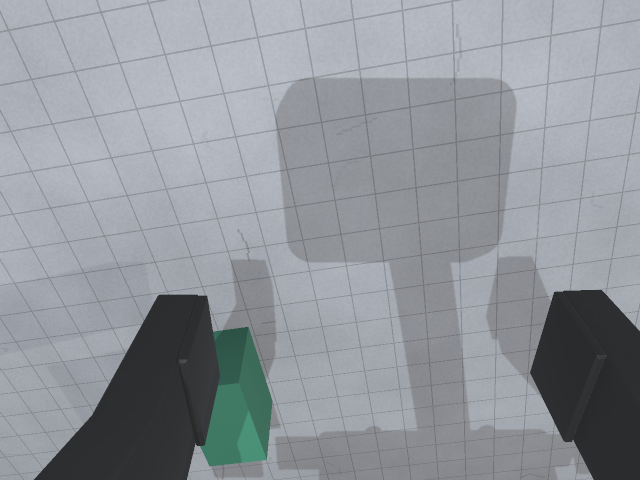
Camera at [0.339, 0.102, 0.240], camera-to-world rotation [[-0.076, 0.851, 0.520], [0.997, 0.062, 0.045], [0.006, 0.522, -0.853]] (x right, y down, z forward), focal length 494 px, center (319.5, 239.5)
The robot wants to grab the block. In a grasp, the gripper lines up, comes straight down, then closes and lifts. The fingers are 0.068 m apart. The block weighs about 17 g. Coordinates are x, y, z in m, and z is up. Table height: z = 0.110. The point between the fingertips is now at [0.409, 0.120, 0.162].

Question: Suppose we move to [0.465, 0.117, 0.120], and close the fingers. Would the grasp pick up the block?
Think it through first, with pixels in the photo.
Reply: Open fingertips: [232, 375] and [432, 373]
Their height above the table: 0.010 m
Way in: a finger hits the block at [228, 432].
Answer: No.

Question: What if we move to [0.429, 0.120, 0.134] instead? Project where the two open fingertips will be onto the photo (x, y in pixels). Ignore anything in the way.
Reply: [234, 322] and [478, 319]

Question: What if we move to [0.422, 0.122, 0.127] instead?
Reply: [244, 285] and [483, 283]
